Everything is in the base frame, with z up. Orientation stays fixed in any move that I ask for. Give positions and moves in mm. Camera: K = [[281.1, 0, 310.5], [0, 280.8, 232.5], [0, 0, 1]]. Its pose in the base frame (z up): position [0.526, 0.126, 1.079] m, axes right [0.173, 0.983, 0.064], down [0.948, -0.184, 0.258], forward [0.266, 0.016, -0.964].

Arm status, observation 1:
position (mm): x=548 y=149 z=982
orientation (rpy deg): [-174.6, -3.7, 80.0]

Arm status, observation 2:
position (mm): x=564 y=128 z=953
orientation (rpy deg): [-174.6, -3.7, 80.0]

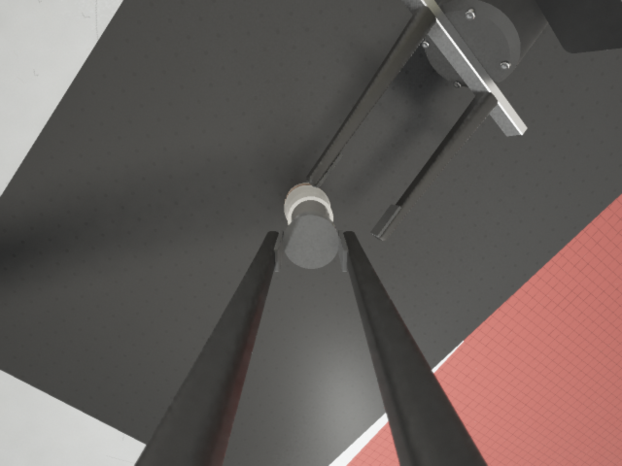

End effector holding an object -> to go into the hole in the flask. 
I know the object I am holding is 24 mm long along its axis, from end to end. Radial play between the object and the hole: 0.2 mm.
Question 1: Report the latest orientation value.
[-174.6, -3.7, 80.0]

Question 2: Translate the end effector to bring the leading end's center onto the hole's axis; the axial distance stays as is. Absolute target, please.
x=565 y=128 z=953

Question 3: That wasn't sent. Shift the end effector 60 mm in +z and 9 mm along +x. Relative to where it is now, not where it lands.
x=9 y=0 z=60
